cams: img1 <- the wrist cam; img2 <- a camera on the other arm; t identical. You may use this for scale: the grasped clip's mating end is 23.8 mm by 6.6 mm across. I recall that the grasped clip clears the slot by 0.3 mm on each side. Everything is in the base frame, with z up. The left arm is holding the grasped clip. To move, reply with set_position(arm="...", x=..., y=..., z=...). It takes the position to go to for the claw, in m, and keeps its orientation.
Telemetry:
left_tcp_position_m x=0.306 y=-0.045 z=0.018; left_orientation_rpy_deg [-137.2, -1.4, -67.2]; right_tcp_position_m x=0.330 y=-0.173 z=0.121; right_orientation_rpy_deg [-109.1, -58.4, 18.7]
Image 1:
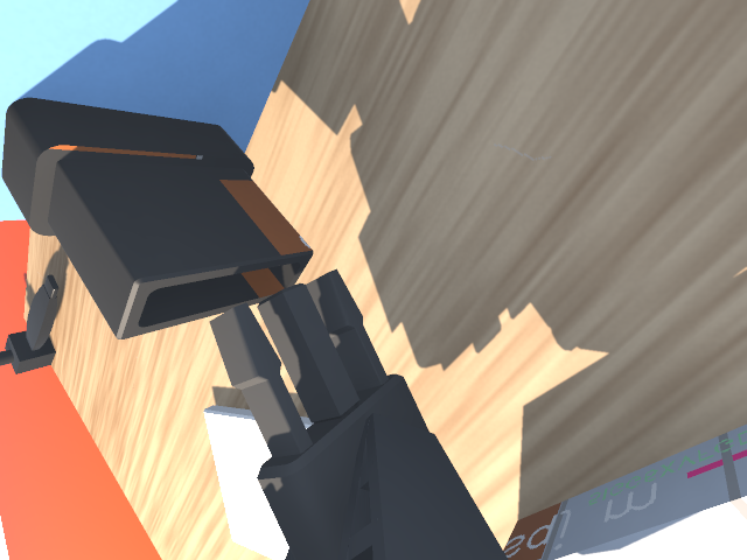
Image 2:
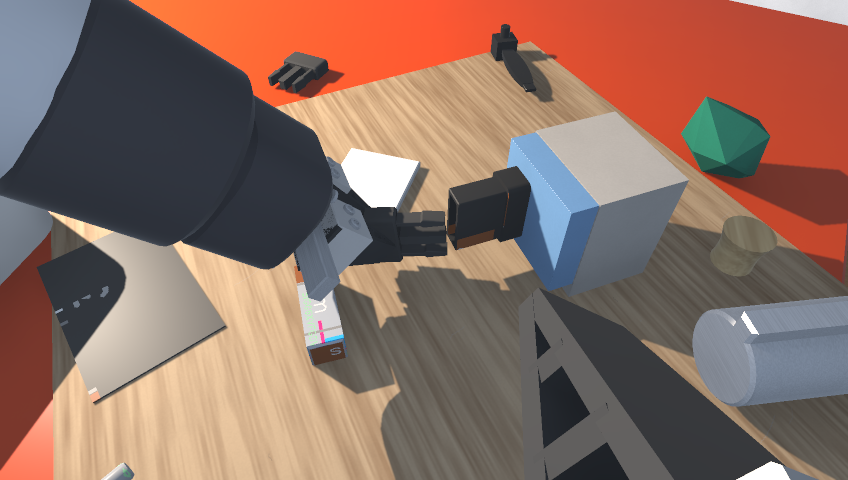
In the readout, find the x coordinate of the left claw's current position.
0.306 m
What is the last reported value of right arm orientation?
[-109.1, -58.4, 18.7]
